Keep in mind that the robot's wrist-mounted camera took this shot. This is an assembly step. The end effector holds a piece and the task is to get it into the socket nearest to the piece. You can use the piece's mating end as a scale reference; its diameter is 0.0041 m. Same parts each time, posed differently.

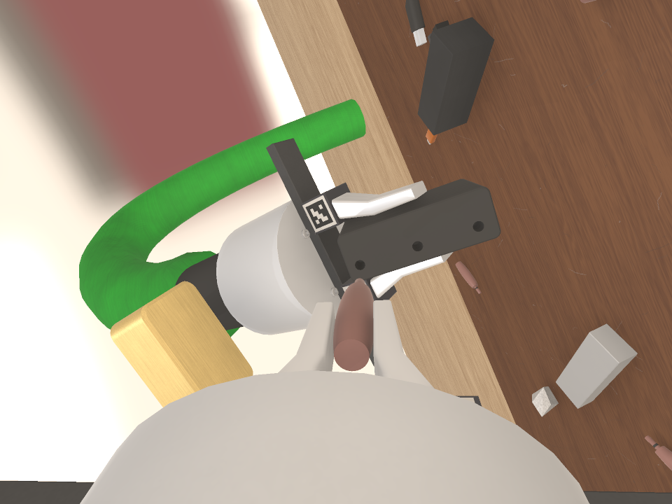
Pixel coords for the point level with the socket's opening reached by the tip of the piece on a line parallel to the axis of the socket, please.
(361, 271)

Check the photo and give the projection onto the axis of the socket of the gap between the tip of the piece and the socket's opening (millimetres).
15.0

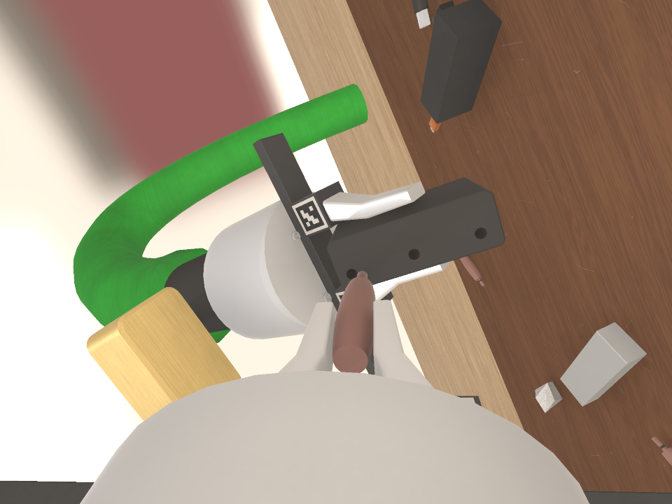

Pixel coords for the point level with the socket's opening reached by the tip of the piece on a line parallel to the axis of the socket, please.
(362, 273)

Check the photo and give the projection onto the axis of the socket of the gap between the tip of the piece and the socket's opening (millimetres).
1.7

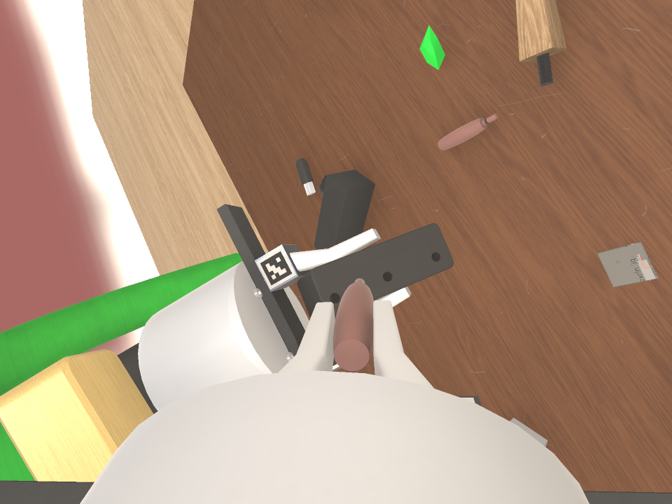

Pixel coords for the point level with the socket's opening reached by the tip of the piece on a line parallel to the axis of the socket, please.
(351, 286)

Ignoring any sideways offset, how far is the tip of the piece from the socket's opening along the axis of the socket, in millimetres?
Can't tell exactly from nearly end-on: probably 2 to 19 mm. A side view would help.

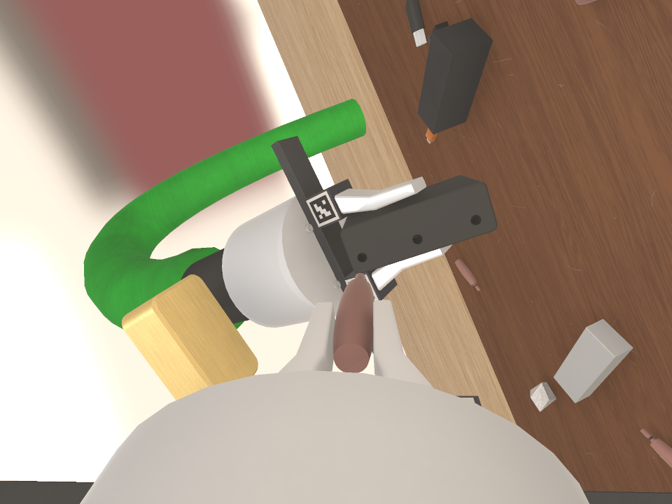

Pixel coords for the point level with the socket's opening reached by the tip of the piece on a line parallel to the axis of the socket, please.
(362, 261)

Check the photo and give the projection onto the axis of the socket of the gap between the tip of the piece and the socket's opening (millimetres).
22.3

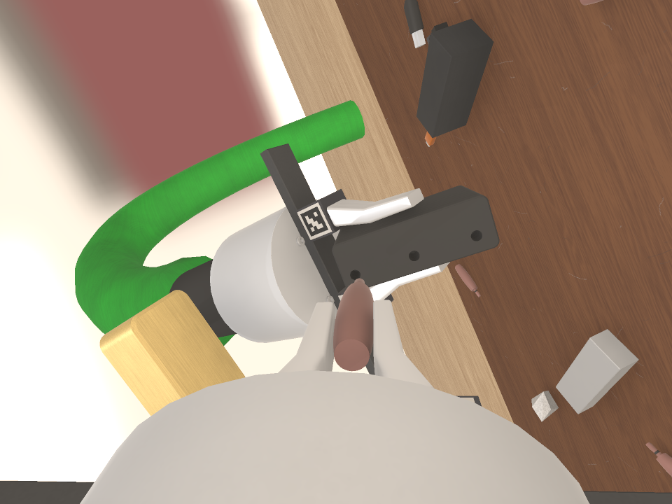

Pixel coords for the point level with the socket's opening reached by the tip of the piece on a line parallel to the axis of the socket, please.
(360, 275)

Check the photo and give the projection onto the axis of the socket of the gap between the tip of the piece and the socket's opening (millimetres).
9.8

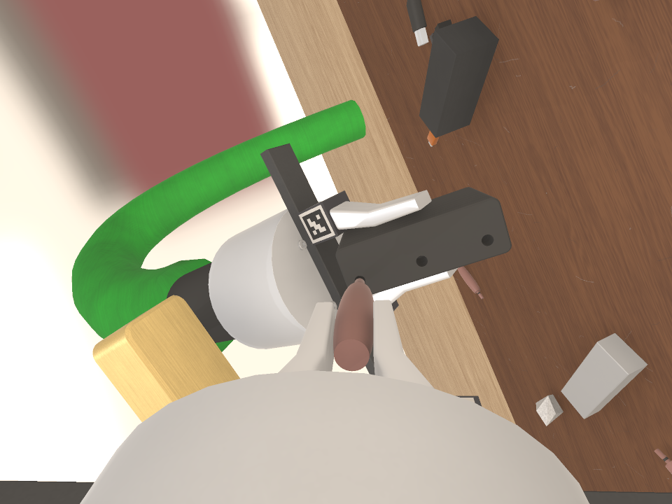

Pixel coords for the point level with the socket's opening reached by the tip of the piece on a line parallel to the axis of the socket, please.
(359, 280)

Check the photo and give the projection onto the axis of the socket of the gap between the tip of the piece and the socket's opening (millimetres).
2.5

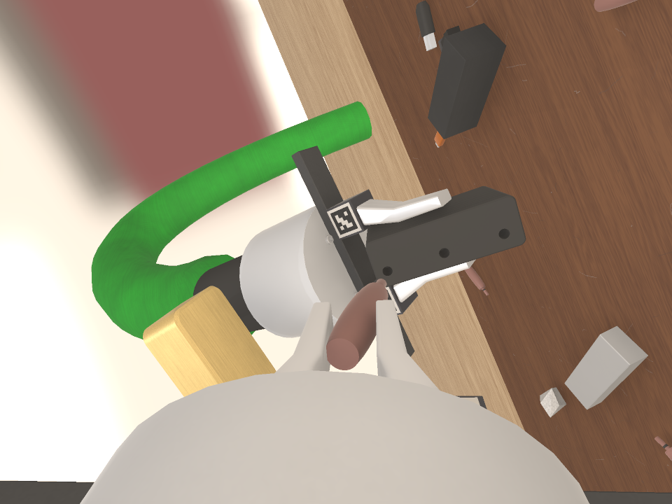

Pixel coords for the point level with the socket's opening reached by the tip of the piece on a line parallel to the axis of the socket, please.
(380, 267)

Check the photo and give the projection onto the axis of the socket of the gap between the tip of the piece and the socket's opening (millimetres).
20.4

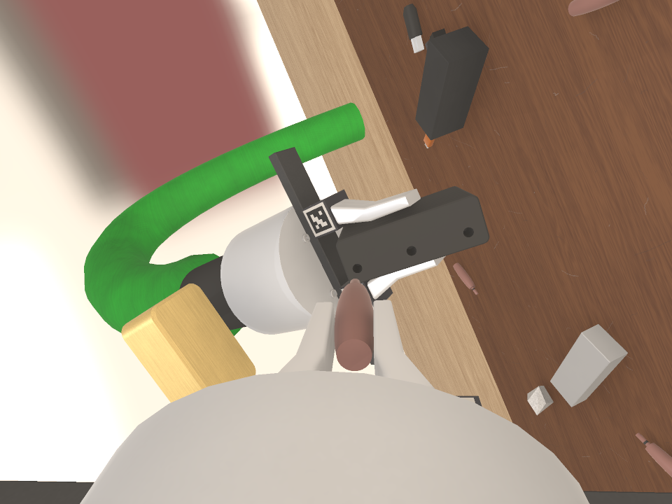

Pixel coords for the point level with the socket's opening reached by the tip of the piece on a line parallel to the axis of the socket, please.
(357, 265)

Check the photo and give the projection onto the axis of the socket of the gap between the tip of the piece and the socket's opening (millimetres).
24.2
